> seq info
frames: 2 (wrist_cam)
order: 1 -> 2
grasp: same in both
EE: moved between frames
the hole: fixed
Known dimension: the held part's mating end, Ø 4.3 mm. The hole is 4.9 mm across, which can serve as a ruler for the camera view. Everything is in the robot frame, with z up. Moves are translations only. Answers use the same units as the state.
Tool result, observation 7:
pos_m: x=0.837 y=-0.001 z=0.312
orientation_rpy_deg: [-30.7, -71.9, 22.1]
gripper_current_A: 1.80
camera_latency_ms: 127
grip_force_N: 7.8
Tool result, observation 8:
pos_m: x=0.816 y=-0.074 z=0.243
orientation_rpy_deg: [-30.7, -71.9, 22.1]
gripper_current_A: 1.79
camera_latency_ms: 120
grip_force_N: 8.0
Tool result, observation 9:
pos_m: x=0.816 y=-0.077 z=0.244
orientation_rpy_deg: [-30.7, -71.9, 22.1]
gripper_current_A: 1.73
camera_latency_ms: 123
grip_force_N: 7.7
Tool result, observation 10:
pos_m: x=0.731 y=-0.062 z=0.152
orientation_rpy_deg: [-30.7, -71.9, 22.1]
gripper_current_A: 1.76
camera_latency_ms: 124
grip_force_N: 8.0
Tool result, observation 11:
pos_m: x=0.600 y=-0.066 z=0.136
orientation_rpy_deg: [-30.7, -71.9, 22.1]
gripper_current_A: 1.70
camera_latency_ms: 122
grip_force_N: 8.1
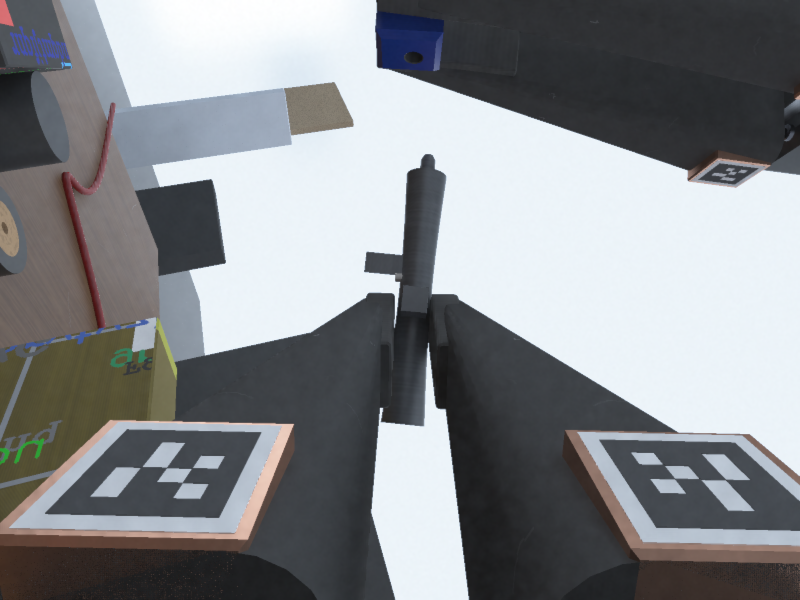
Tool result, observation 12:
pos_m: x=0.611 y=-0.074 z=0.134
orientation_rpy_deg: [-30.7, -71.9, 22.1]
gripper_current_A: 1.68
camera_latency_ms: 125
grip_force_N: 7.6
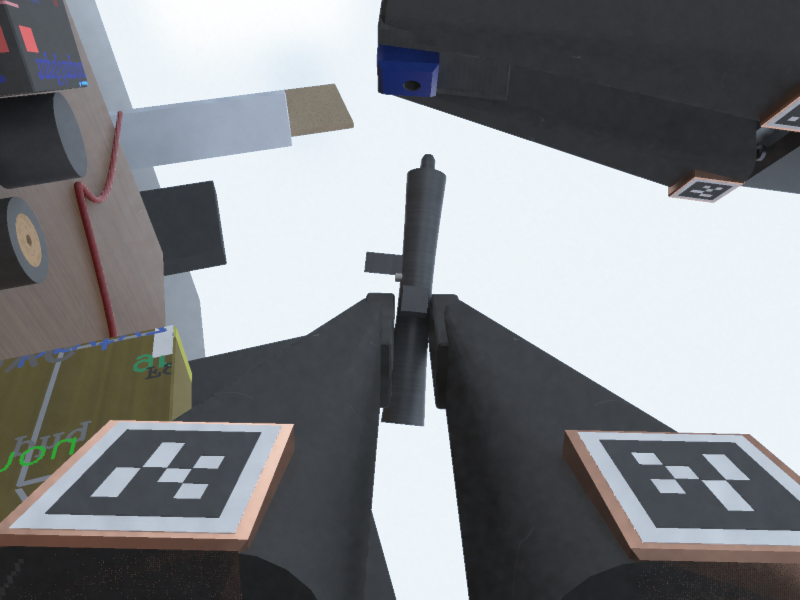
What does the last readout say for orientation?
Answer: [-30.7, -71.9, 22.1]
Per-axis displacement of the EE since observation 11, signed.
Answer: x=0.011 y=-0.008 z=-0.002
